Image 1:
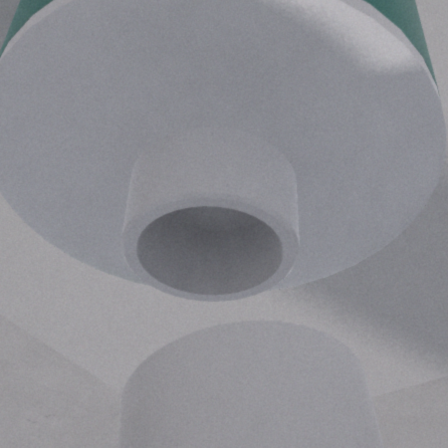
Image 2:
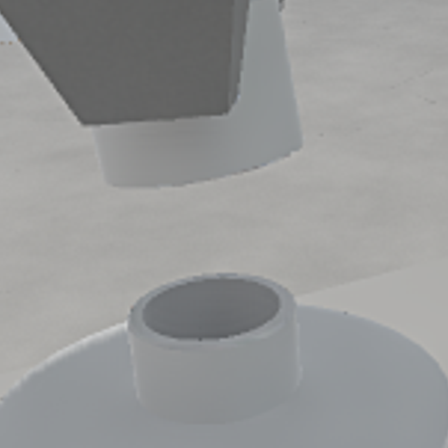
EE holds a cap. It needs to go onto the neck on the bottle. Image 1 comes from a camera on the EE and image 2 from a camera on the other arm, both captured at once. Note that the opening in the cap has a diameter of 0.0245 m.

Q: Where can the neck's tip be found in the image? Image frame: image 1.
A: (210, 253)
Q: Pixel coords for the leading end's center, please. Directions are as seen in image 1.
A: (244, 399)
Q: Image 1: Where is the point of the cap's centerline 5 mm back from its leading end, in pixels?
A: (249, 441)
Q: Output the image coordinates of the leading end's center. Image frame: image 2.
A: (204, 160)
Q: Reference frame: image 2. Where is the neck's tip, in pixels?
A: (211, 307)
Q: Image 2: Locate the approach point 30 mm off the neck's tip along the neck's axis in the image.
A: (190, 97)
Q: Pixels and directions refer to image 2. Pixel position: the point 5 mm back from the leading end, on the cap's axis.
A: (197, 124)
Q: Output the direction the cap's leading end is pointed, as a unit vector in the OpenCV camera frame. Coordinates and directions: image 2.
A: [0.16, 0.94, 0.29]
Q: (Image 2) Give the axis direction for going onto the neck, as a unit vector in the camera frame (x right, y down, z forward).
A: [0.04, 0.91, 0.40]
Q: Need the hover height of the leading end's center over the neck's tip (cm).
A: 2.0
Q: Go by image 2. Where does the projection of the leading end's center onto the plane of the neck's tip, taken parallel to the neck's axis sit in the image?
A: (217, 292)
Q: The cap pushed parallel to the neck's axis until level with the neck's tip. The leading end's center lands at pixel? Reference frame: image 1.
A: (246, 253)
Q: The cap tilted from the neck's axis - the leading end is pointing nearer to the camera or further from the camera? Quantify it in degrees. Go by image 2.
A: 8° nearer
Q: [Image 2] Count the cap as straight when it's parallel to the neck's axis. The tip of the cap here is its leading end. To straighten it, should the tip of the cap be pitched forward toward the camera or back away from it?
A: The tip should be pitched back away from the camera.
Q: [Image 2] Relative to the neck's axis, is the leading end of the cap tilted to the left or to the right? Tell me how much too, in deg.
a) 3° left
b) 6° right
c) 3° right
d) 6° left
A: b
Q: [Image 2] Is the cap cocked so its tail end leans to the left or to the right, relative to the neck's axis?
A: left
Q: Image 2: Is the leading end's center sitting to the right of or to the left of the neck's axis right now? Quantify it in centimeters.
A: 0.1 cm right
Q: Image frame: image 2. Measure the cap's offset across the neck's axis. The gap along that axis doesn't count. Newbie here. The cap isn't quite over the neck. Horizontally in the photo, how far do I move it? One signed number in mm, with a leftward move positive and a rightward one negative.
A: +1 mm
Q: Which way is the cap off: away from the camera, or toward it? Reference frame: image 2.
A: away
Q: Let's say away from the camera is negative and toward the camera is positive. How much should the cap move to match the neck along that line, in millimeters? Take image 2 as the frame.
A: +5 mm
